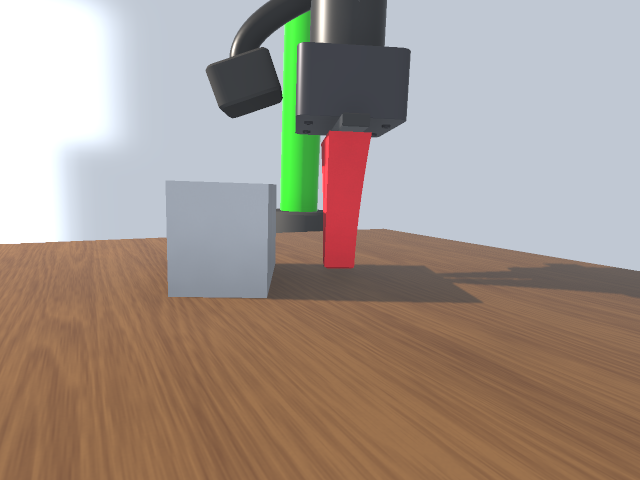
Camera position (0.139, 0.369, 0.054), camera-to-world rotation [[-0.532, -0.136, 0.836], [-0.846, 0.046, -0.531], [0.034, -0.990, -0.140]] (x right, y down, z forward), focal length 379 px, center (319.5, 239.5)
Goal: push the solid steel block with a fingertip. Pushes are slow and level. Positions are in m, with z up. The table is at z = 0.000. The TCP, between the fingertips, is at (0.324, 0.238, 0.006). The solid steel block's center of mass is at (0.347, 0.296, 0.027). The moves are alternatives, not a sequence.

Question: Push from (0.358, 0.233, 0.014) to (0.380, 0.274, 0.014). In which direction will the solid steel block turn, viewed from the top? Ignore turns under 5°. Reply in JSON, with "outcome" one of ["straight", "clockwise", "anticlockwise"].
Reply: {"outcome": "anticlockwise"}

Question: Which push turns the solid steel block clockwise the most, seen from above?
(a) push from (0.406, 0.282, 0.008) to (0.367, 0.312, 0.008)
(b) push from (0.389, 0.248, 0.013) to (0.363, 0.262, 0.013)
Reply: (b)

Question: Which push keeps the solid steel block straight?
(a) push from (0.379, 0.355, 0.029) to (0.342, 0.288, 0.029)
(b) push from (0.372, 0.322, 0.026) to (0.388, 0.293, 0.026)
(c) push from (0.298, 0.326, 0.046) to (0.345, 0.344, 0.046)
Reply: (a)
